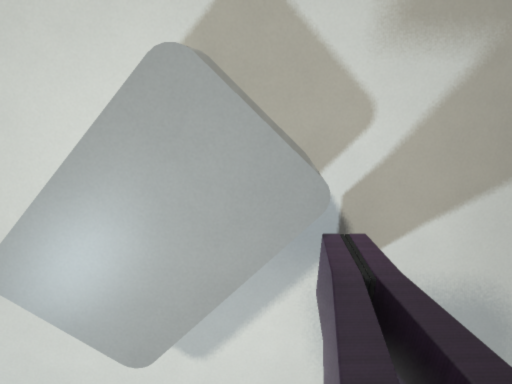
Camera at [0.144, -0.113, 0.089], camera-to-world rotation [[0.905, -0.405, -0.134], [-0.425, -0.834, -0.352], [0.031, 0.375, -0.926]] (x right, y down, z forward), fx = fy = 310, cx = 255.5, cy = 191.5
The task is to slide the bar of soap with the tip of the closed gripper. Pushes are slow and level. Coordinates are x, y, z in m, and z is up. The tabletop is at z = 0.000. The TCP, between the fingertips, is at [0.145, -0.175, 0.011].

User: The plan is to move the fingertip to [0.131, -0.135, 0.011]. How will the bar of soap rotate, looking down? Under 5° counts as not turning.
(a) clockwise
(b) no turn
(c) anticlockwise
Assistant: c

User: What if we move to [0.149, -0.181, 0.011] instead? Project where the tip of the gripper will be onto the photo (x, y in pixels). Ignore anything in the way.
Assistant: [357, 277]

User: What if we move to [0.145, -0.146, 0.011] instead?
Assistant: [305, 185]
